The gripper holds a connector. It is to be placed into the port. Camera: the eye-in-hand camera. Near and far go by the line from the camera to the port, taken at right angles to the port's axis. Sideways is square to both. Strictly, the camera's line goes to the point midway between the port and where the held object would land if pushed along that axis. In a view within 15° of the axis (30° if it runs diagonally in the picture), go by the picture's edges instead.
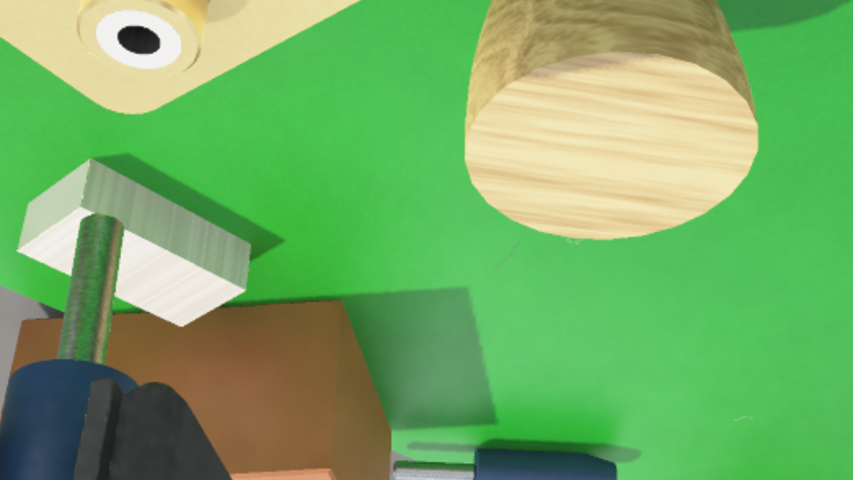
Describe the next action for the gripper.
It's lined up and straight, so push it straight in.
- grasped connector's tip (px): [102, 221]
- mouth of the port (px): [139, 39]
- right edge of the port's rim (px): [160, 45]
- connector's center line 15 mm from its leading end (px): [81, 360]
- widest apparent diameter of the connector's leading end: 32 px
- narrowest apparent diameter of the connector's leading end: 17 px
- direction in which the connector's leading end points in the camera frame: [-0.07, -0.84, 0.54]
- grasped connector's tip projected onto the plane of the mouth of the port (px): [138, 40]
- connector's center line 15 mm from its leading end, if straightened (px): [76, 360]
